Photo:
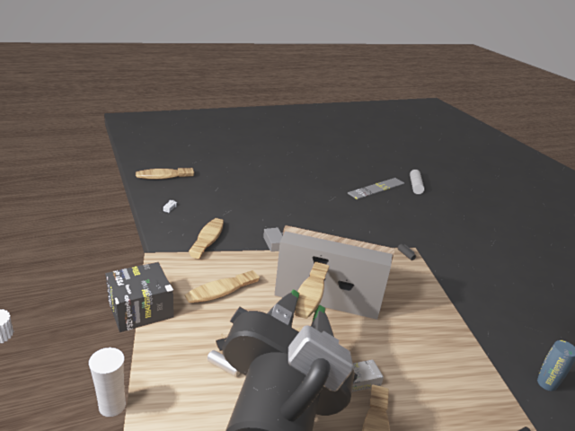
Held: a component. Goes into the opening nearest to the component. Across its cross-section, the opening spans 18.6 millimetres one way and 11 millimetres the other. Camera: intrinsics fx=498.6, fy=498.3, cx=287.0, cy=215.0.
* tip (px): (321, 267)
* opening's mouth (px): (320, 261)
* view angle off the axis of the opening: 36 degrees
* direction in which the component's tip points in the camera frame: [0.27, -0.41, 0.87]
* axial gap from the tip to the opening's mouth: 0.012 m
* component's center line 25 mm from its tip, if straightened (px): (317, 280)
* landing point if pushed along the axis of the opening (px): (323, 261)
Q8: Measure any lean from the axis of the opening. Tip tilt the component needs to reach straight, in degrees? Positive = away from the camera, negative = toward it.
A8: -4°
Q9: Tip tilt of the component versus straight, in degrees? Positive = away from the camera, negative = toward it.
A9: +4°
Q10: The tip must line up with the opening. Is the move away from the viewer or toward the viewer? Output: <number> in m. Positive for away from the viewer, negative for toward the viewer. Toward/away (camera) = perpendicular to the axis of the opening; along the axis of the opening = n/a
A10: 0.002
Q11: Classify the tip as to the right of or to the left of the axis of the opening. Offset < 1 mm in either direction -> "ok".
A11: right
